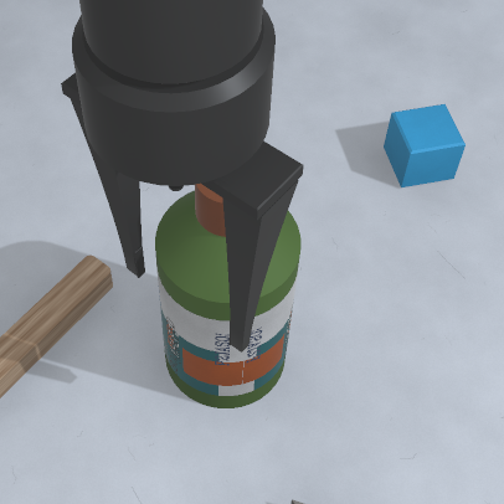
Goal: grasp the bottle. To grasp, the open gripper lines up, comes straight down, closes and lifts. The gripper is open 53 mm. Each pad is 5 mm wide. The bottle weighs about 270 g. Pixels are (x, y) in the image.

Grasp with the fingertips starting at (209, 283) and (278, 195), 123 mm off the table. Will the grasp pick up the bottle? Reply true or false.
false
